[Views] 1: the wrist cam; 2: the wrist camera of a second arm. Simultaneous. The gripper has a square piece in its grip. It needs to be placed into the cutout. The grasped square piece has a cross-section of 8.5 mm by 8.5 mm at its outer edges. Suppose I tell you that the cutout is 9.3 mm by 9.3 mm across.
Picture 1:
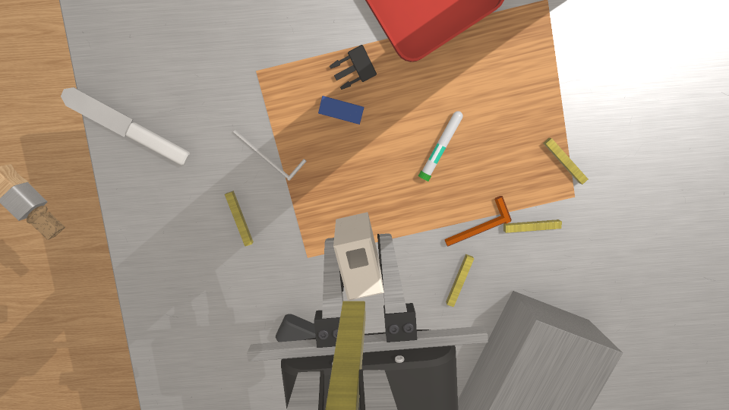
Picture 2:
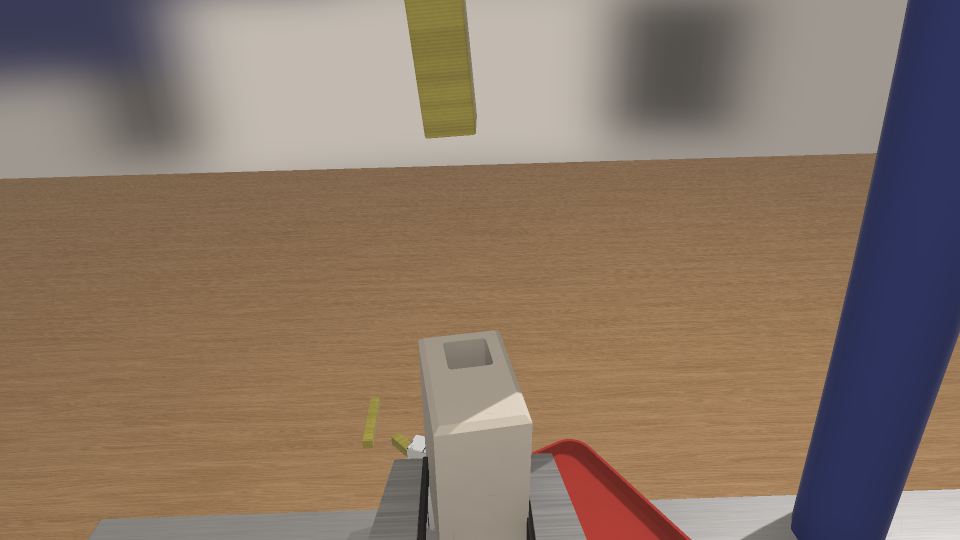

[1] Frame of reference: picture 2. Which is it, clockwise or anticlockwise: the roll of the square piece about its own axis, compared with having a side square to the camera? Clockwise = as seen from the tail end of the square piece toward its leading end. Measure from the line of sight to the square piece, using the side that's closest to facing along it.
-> Clockwise

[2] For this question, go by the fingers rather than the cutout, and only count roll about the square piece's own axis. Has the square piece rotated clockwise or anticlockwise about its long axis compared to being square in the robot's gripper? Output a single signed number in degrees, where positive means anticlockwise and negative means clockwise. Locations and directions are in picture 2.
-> 2

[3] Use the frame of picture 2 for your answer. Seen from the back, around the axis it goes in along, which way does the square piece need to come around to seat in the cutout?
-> Counterclockwise

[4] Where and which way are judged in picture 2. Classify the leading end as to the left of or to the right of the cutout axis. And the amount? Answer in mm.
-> 2 mm left

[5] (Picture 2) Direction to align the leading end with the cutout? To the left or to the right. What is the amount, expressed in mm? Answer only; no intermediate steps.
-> 2 mm right

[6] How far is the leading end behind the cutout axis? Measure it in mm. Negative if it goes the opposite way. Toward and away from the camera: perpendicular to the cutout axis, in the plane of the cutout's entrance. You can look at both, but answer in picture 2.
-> 0

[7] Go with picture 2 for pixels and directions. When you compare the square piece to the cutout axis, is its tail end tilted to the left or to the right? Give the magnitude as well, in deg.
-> 5° left

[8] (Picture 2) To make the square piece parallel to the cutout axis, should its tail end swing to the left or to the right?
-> Right

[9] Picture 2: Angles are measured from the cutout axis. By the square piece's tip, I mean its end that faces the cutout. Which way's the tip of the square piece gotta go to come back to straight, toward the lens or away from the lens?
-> Toward

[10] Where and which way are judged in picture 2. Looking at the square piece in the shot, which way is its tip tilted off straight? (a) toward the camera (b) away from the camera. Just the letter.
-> b
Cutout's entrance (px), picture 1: (357, 258)
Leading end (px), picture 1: (354, 310)
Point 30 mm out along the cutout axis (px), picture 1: (358, 287)
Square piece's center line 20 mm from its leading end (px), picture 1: (350, 345)
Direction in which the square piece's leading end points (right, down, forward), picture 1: [0.05, -0.39, 0.92]
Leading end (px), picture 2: (451, 127)
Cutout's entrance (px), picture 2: (467, 353)
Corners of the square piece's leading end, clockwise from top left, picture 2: (429, 119), (477, 115), (475, 135), (424, 139)
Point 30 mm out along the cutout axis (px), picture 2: (464, 222)
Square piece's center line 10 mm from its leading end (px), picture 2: (444, 68)
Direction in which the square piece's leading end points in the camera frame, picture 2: [0.09, 0.81, 0.58]
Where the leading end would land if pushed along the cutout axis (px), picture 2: (458, 354)
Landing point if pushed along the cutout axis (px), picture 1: (353, 259)
